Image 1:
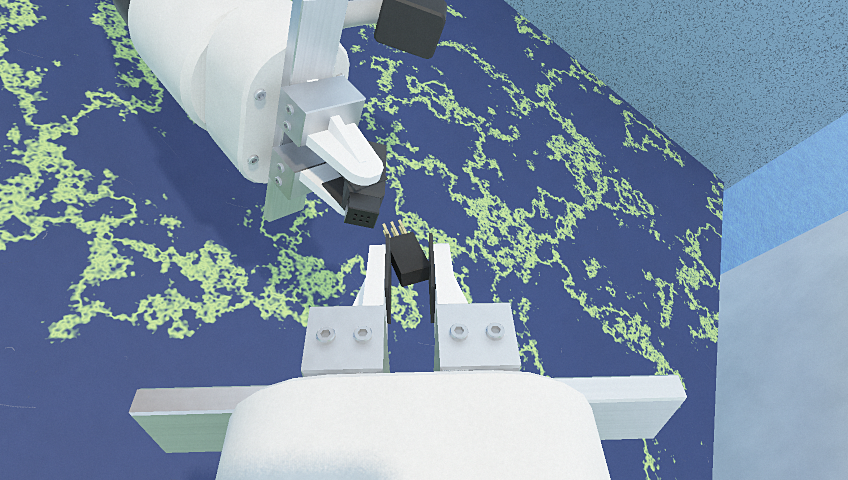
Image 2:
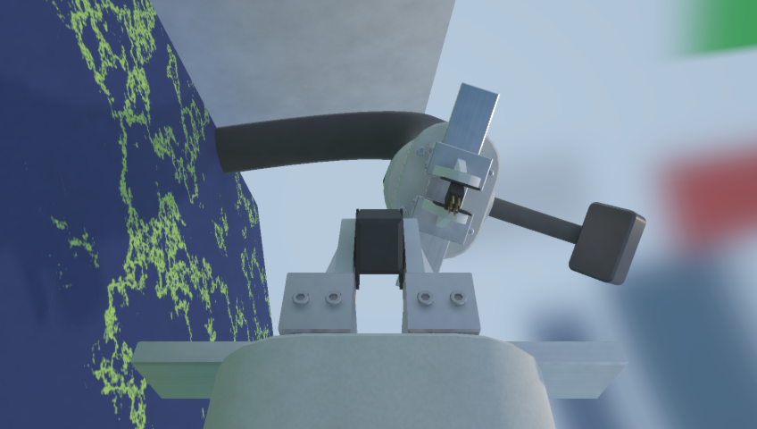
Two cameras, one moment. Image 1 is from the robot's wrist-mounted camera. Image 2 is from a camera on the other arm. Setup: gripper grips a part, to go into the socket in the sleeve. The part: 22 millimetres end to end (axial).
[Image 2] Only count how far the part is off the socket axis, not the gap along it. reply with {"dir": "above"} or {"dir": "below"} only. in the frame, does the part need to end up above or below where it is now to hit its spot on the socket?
{"dir": "below"}
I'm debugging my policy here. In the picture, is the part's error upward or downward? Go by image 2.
Upward
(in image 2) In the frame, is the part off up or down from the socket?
up
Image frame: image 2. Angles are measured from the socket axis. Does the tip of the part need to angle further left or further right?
Further right
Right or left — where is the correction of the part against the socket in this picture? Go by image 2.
Left
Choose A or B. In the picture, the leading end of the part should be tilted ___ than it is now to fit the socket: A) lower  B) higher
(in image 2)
B
